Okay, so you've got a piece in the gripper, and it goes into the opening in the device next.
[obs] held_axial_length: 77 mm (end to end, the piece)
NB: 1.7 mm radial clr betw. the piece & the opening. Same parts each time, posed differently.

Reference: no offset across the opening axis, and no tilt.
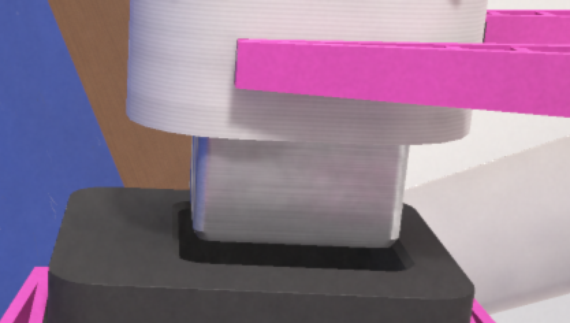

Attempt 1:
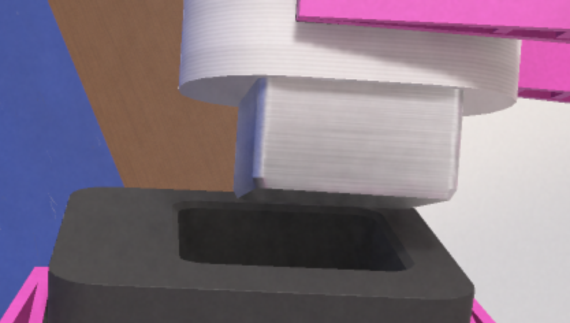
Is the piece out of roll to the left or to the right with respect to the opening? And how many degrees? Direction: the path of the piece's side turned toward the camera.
1° right

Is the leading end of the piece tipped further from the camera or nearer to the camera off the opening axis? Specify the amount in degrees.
18° nearer

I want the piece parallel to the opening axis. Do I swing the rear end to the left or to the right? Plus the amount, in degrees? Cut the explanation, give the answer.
1° right
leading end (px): (336, 199)
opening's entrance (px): (284, 232)

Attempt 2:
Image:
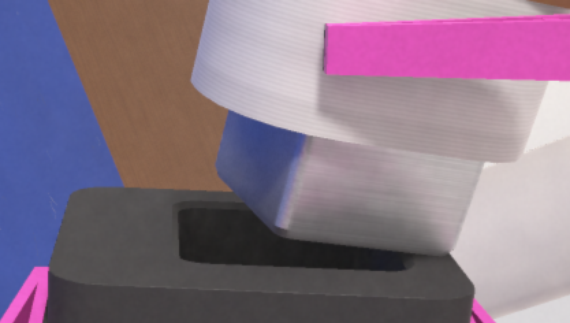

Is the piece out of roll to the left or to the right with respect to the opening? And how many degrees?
17° right

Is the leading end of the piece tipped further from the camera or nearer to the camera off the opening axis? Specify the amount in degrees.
1° further

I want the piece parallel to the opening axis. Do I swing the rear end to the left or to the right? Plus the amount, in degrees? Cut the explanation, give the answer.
10° left
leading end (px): (327, 213)
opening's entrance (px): (284, 232)

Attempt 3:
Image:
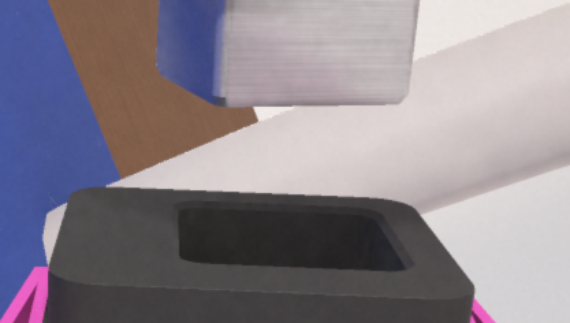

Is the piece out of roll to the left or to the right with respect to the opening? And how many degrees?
17° right

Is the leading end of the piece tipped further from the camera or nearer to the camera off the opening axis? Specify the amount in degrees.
0°

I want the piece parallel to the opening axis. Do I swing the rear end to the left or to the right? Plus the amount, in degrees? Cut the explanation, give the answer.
0°
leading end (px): (275, 88)
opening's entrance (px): (284, 232)

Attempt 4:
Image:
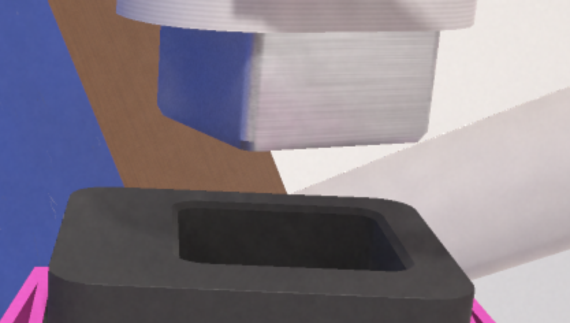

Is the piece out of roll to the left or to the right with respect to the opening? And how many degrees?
24° right

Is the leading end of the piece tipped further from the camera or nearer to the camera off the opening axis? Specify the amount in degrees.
0°

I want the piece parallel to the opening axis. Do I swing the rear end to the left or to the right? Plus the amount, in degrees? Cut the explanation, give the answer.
0°
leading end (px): (286, 127)
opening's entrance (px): (284, 232)

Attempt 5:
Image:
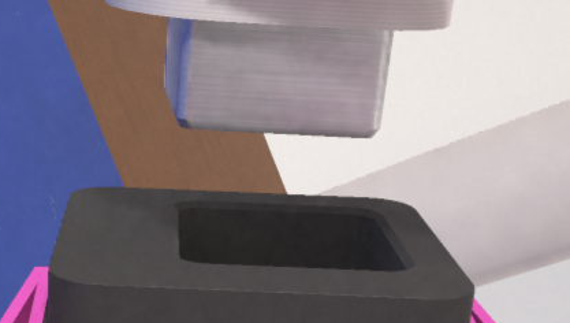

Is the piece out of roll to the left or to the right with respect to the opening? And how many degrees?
4° right

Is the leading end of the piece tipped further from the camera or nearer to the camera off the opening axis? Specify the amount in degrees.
0°

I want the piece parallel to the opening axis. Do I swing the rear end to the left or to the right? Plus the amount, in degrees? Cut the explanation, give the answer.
2° left
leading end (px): (264, 114)
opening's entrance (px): (284, 232)

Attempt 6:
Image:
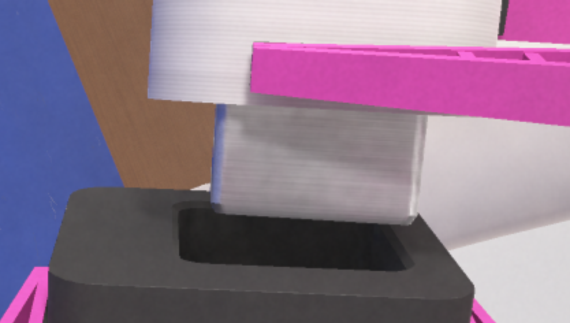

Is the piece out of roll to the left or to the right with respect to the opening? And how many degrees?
3° left

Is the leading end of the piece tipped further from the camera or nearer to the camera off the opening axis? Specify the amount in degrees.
9° nearer
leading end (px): (305, 209)
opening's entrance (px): (284, 232)

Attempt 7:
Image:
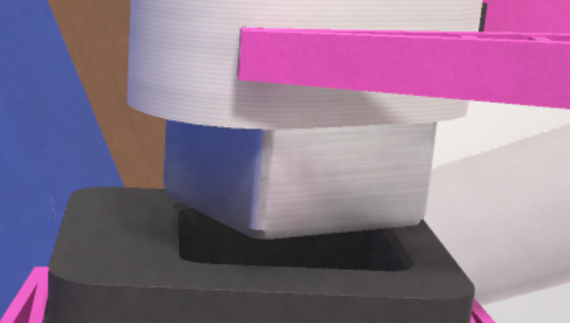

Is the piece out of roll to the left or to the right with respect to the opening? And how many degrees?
26° right

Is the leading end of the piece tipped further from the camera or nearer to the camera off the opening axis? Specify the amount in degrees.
1° nearer

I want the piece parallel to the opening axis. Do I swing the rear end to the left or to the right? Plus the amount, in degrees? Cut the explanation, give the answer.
0°
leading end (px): (289, 208)
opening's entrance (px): (284, 232)
